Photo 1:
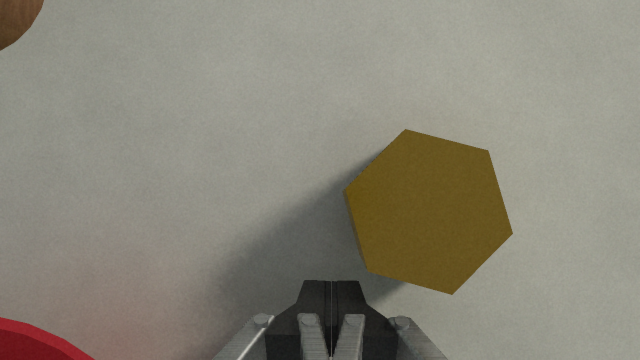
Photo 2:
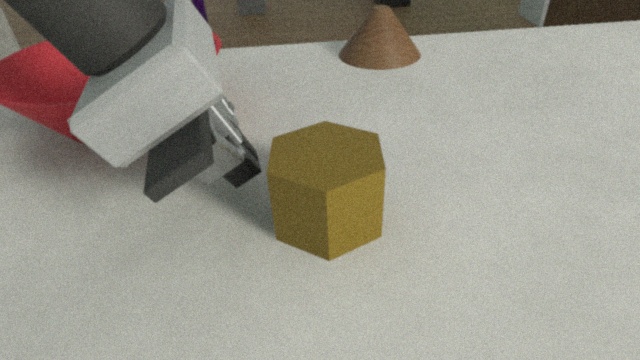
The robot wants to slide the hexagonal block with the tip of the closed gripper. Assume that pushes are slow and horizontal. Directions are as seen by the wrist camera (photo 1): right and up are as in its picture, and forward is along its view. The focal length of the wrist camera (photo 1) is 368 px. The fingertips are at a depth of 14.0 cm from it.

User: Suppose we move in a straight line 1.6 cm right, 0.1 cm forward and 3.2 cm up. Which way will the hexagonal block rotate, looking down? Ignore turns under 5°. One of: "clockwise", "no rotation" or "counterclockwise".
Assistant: clockwise
